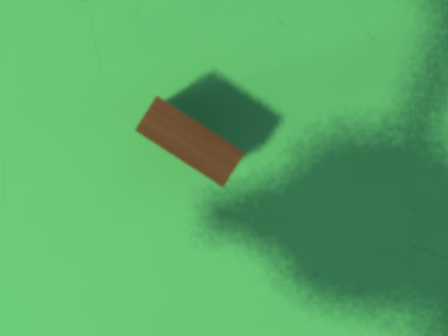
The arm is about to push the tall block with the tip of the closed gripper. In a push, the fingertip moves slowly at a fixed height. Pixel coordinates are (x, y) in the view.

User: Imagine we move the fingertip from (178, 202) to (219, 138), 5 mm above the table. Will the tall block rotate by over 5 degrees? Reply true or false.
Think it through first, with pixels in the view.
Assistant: In the view, it goes mostly up.
The center of mass is at (188, 140).
The push's line passes right of the center of mass.
Pushing up, right of the center of mass, turns it counterclockwise.
Answer: true
